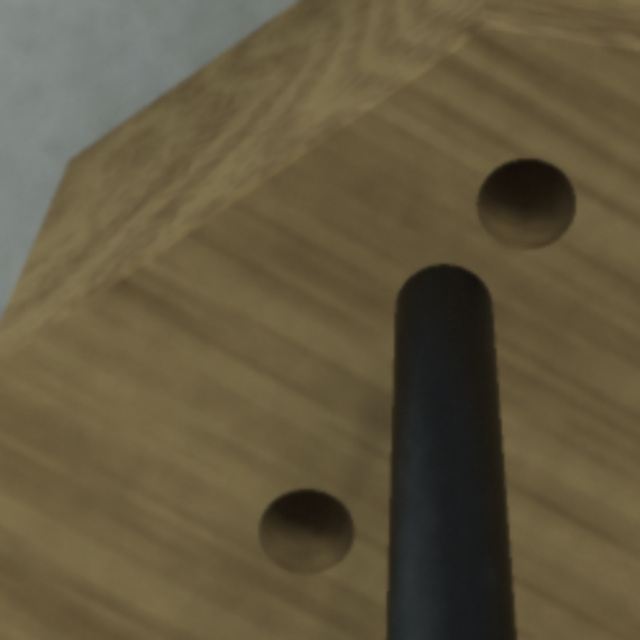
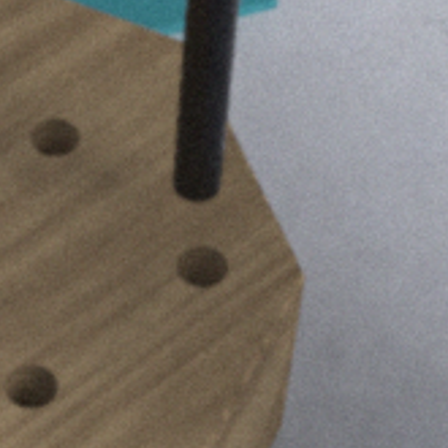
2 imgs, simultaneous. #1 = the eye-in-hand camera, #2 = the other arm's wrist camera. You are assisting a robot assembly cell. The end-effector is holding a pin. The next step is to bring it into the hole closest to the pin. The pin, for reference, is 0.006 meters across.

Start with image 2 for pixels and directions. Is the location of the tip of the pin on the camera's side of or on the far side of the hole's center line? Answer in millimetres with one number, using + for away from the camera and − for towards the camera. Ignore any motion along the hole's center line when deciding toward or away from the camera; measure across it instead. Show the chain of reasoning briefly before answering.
Image 2: tip at (196, 183), hole at (201, 266)
Image 1: tip at (444, 309), hole at (526, 204)
Let g be the gap along the axis, d the offset away from image 2's camera, and s the offset to the right in image 2
s ≈ -1.6 mm
In image 2 it looks 10.0 mm out along the axis: 0.61 g + 0.79 d = 10.0
In image 1 it looks -5.7 mm across the axis (right is positive): -1.0 d - 0.08 s = -5.7
Solving: g = 8.8 mm, d = 5.8 mm
=> 5.8

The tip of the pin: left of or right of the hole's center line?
left
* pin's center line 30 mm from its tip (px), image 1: (451, 627)
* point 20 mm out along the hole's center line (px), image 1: (545, 362)
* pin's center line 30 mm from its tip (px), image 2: (212, 10)
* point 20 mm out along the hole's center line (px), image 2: (212, 161)
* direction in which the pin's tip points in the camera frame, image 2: [0.03, 0.56, 0.83]
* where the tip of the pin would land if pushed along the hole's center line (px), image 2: (192, 228)
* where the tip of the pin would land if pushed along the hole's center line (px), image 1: (442, 243)
